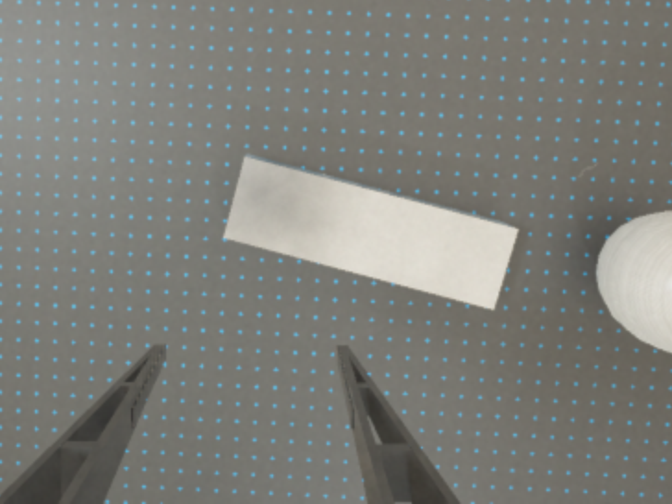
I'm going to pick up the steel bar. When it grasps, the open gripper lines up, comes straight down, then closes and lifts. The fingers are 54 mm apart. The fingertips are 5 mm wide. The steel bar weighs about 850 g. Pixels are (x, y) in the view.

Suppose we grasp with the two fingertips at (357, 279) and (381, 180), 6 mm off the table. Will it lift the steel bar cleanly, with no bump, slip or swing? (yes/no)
yes
